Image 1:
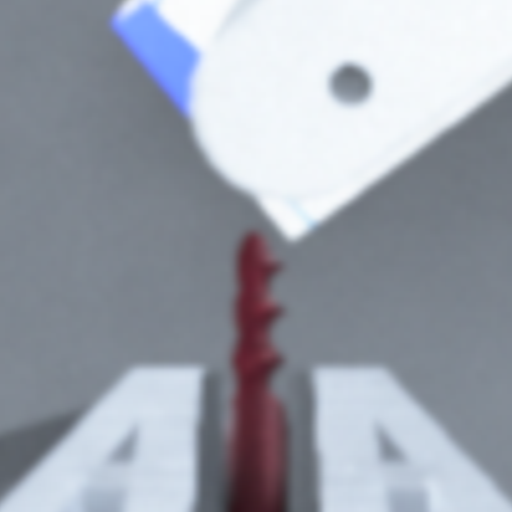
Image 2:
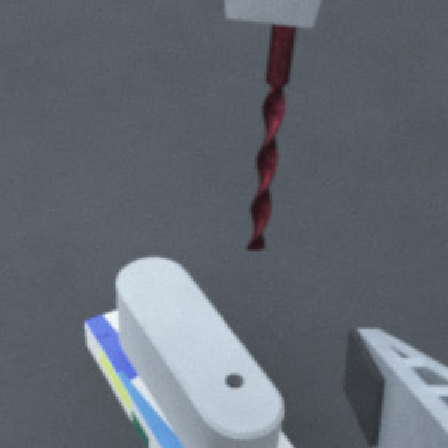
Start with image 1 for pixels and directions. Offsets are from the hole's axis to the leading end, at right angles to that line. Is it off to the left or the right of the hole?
left
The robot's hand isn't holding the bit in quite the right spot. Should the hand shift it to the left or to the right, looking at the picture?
It should shift it to the right.
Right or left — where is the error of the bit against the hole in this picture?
Left
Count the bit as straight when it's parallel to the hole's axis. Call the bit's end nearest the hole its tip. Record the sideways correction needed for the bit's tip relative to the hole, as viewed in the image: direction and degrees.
Right, 7°
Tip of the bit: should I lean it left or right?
Right.
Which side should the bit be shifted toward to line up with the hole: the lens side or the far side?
the lens side
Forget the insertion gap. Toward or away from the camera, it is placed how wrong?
Too far away from the camera
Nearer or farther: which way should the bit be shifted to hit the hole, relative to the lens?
Nearer
